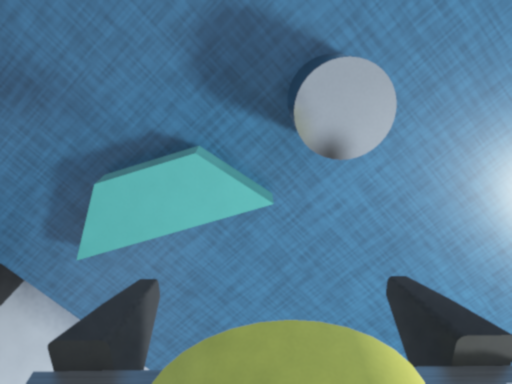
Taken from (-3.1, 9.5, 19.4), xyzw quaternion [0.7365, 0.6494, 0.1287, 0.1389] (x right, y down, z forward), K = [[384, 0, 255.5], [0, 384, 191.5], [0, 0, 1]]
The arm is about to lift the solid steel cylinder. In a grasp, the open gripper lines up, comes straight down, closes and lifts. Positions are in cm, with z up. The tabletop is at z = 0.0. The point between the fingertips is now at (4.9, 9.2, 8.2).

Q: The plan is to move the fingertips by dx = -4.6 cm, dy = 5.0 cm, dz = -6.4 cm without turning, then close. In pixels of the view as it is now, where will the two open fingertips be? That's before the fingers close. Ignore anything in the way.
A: (277, 107) and (452, 106)

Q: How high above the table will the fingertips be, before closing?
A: 1.9 cm

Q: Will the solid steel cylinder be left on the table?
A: No
